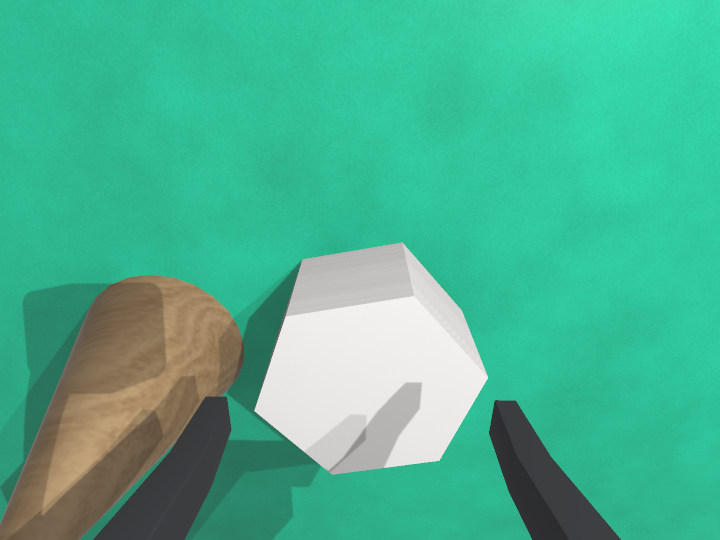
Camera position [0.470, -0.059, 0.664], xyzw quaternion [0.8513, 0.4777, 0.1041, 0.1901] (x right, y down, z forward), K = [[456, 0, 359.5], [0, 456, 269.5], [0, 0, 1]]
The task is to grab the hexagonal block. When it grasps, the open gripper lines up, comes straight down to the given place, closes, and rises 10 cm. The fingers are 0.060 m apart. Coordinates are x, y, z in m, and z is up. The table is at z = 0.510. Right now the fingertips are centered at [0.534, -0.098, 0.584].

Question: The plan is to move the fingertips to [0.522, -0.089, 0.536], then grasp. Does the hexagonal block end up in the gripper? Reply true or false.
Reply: false

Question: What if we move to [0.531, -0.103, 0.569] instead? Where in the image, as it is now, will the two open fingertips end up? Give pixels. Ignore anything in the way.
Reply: [224, 373] and [457, 376]

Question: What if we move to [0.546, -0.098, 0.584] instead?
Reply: [260, 447] and [512, 450]

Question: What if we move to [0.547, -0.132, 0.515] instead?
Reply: [229, 347] and [382, 349]

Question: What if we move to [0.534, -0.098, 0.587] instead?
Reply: [224, 425] and [495, 429]

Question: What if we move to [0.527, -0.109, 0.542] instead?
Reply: [223, 320] and [416, 322]

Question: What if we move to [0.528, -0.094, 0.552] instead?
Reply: [260, 315] and [470, 318]
